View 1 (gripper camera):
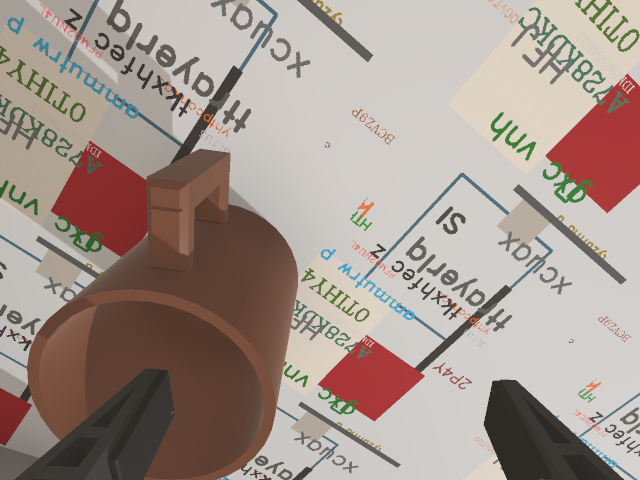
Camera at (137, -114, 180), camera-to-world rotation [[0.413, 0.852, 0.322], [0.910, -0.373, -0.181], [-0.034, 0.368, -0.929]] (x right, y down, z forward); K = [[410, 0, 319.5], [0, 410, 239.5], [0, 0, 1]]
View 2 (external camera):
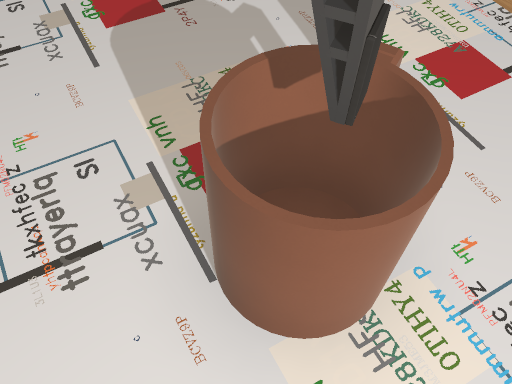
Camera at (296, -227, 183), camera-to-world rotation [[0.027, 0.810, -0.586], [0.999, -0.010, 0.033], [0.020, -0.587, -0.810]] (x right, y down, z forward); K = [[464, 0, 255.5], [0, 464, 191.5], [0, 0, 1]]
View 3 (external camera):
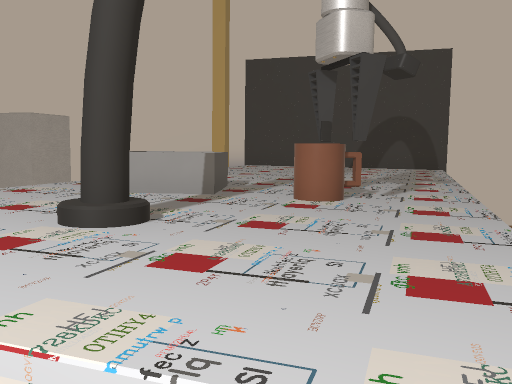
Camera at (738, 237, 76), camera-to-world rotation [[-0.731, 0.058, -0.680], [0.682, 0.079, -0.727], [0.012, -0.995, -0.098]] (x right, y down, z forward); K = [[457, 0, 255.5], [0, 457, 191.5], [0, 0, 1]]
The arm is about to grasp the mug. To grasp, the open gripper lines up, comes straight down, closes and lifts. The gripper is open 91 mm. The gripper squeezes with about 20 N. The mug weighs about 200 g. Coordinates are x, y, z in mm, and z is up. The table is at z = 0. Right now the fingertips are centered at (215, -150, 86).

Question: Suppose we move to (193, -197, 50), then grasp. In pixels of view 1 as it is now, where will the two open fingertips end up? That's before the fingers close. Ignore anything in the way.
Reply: (72, 318) and (313, 325)

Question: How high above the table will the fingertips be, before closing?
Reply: 50 mm

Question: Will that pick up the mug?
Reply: Yes

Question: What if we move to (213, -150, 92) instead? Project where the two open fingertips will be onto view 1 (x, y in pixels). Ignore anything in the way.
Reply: (160, 401) and (492, 412)

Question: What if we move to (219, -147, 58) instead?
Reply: (216, 341) and (472, 349)

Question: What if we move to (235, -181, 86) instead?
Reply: (124, 466) and (409, 477)
